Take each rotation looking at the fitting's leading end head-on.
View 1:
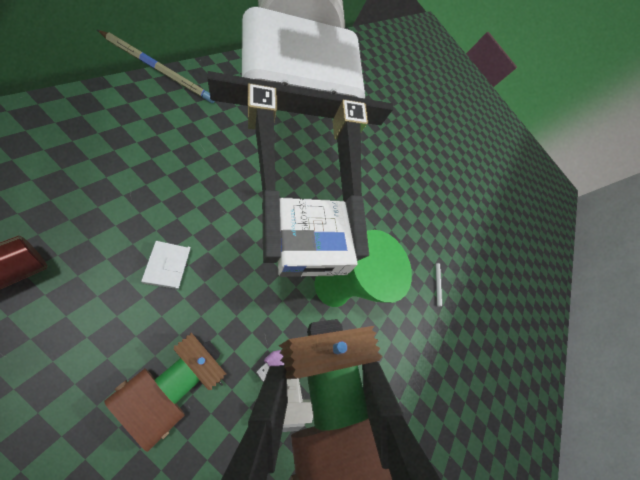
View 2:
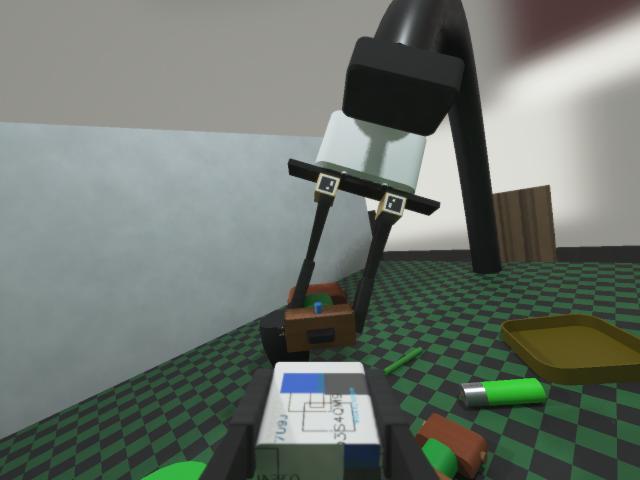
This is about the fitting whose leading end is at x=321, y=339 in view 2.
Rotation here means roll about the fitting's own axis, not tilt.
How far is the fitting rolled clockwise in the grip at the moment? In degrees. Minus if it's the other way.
-20
